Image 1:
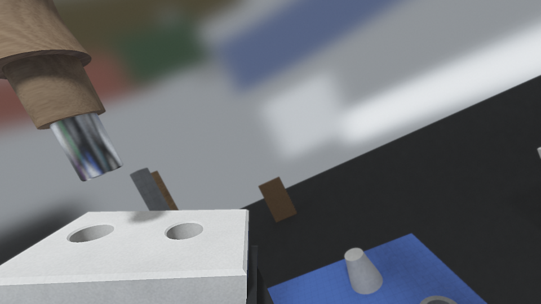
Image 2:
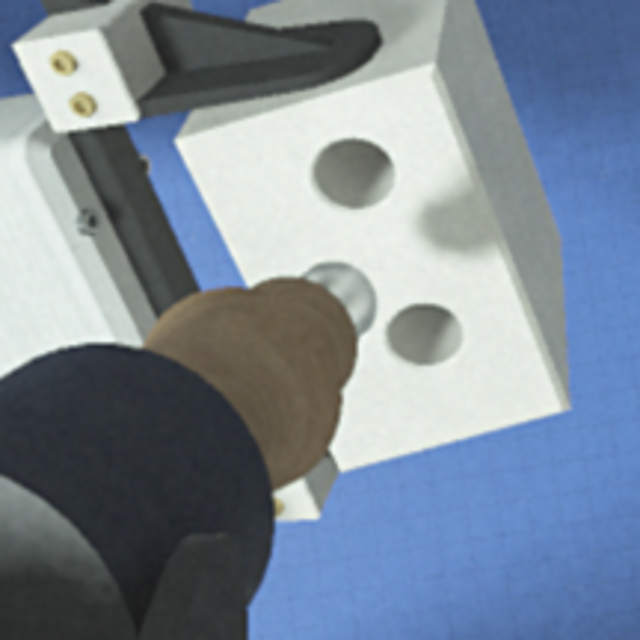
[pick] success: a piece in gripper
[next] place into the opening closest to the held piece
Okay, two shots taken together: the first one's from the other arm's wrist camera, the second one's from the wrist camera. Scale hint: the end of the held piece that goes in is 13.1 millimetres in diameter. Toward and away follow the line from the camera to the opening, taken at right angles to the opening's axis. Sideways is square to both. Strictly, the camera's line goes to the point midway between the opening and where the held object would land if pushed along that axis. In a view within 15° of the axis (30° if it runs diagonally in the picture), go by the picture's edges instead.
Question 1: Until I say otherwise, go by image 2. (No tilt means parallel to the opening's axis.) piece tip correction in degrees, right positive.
-13

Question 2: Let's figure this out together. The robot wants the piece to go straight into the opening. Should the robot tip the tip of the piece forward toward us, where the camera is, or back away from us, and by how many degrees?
Forward toward us, 16 degrees.

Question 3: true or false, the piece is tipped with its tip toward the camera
false

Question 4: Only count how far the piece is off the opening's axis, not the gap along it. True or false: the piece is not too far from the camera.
False

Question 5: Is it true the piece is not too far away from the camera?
No

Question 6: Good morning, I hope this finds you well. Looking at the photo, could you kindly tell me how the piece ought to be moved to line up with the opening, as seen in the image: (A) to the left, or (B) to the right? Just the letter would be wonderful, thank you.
A

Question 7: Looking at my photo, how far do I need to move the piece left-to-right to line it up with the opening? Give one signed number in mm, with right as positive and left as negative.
-2.0 mm

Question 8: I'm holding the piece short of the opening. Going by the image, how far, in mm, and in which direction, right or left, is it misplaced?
2.0 mm, right
